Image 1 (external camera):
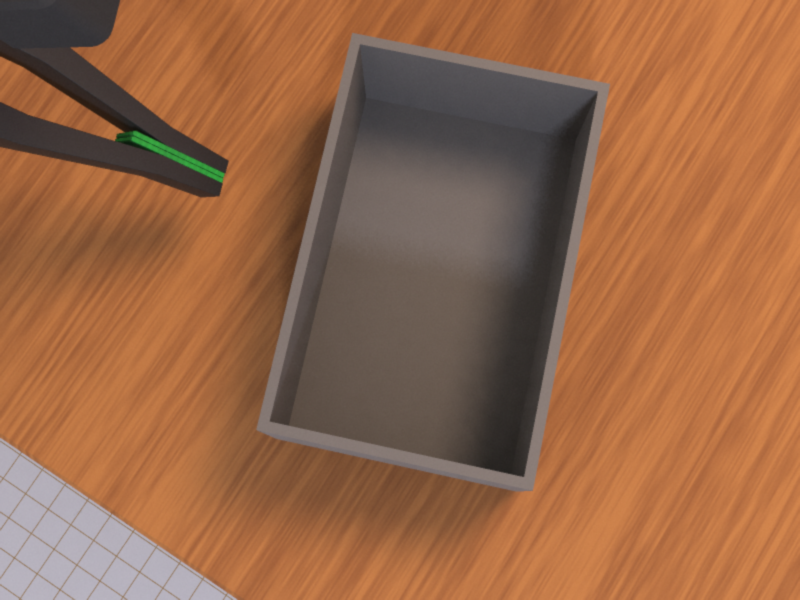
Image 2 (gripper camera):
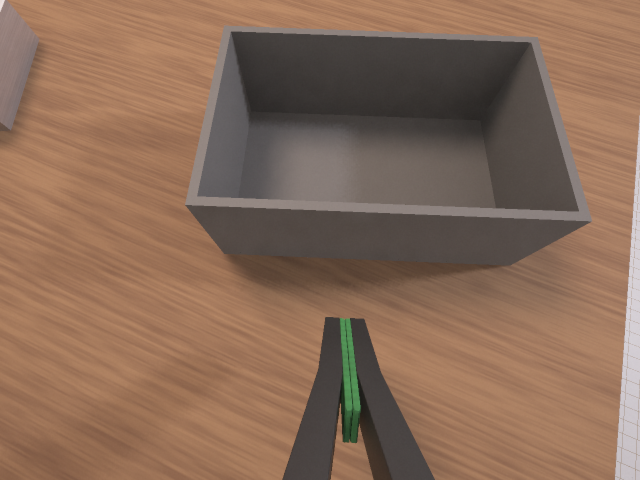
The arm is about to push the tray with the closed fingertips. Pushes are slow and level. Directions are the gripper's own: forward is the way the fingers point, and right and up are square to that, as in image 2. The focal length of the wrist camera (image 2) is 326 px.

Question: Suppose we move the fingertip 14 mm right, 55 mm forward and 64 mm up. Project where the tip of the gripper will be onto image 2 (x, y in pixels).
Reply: (375, 155)

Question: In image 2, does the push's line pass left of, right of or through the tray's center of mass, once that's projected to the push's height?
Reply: Through it

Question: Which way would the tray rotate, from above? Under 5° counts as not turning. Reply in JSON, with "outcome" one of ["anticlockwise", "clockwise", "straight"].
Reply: {"outcome": "straight"}

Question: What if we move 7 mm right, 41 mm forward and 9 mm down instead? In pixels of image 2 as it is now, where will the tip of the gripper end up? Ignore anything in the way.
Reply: (352, 299)

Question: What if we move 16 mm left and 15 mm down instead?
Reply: (303, 361)

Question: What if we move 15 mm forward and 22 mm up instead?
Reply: (345, 265)

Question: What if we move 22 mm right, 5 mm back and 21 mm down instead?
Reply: (395, 385)

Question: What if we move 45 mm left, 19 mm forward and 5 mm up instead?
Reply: (241, 291)

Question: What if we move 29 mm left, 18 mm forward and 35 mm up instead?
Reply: (277, 229)
